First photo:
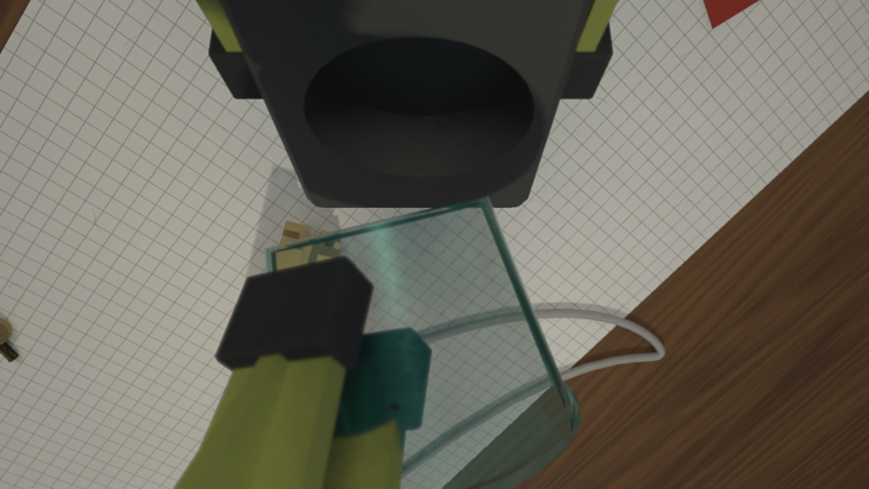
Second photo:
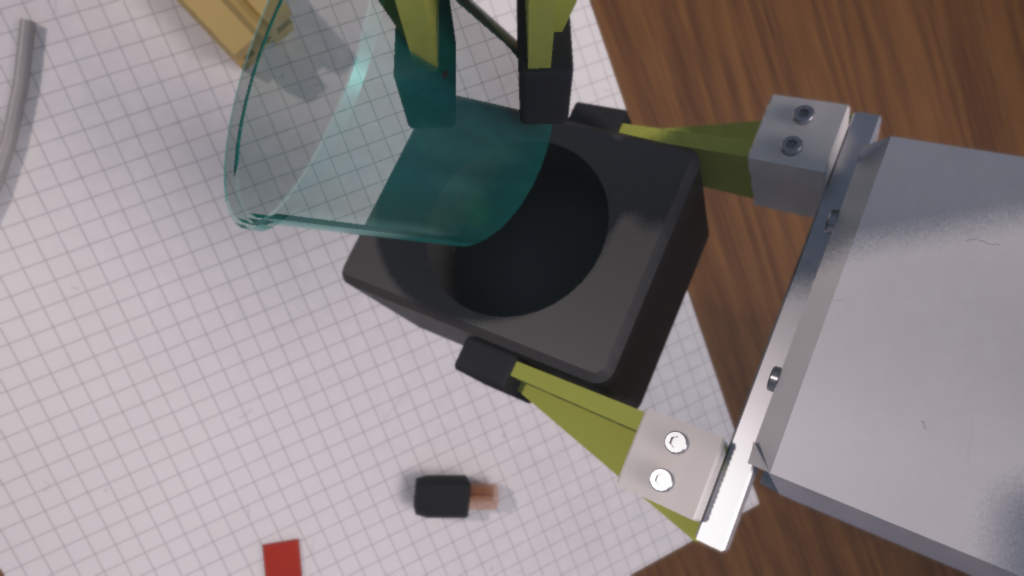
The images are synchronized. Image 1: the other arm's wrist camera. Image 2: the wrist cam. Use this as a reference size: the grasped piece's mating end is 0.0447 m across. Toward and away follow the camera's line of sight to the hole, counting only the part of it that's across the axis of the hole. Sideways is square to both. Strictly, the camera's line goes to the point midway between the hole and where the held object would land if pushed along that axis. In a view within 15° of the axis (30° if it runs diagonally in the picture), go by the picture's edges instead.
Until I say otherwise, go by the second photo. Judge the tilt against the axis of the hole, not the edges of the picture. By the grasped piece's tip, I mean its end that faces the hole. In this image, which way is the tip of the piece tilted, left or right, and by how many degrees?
Right, 26 degrees
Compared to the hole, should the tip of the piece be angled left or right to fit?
Left.
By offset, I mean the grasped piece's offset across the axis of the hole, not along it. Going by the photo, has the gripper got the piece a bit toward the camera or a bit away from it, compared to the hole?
A bit away from the camera, 8 mm.
